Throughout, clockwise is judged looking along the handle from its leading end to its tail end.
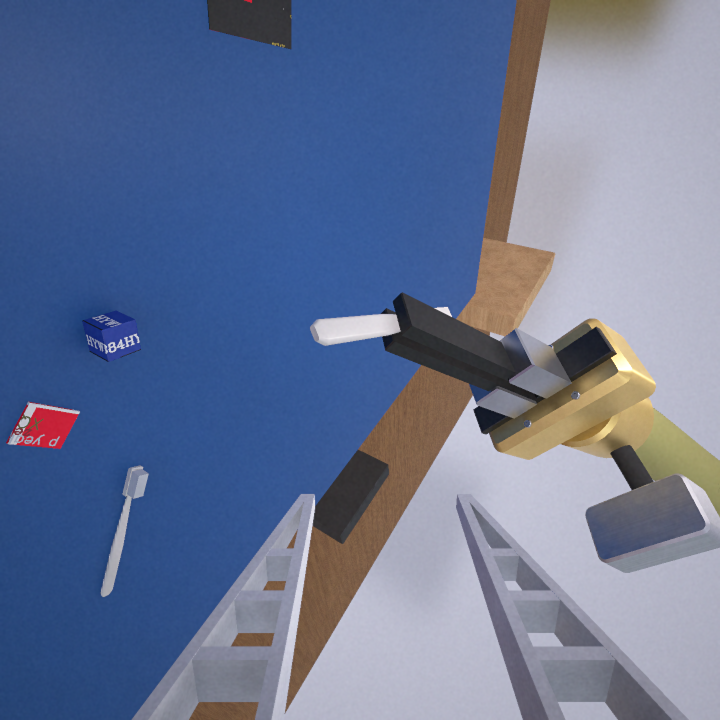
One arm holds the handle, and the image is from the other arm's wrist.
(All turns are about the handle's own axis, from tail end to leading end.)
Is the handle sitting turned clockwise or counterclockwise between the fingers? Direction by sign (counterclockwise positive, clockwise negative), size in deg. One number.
-13
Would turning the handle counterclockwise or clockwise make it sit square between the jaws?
counterclockwise
